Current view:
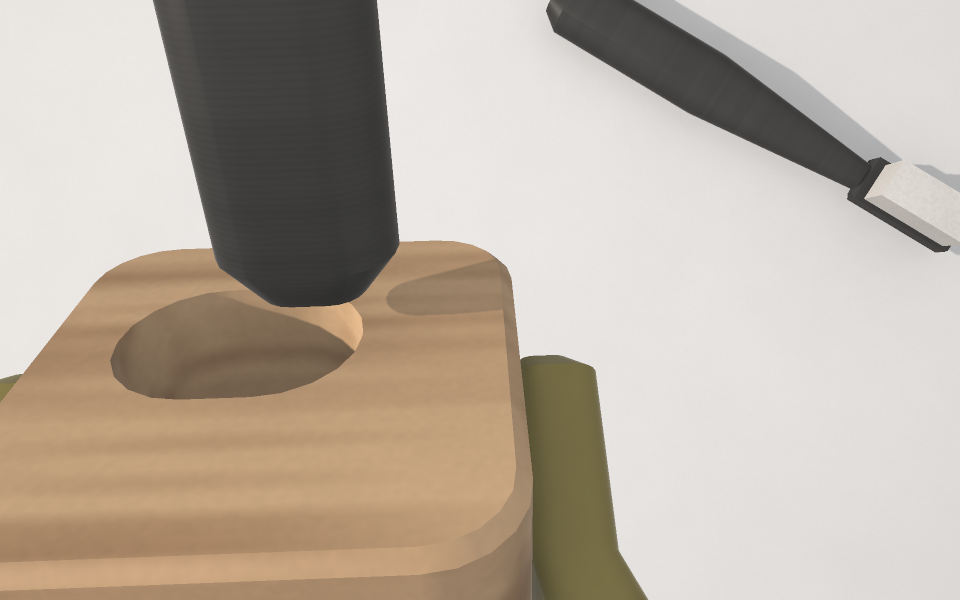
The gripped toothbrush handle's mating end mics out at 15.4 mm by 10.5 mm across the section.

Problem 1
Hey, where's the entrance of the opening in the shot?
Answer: (240, 338)
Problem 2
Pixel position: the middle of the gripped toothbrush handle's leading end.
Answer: (315, 287)
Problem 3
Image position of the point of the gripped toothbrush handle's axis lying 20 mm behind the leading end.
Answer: (276, 54)
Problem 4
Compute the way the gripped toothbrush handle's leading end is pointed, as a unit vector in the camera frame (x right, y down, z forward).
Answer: [0.02, 0.84, 0.53]
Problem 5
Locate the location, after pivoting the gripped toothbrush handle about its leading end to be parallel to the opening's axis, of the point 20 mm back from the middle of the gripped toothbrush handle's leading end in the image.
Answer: (276, 54)
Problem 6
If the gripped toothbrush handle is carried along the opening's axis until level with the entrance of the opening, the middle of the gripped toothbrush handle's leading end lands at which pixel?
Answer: (320, 315)
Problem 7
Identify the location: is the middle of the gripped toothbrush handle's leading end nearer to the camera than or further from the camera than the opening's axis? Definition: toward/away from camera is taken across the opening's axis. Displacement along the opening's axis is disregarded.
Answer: Further
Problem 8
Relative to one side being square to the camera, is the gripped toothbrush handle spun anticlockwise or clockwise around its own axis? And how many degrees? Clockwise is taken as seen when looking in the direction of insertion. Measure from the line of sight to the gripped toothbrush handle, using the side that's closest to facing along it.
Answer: Clockwise, 14°
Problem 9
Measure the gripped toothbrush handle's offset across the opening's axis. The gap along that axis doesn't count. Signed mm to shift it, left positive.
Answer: 7 mm
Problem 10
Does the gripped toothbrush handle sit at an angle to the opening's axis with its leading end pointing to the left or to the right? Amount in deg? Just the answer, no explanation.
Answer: 0°
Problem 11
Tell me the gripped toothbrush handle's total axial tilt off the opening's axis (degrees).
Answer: 0°
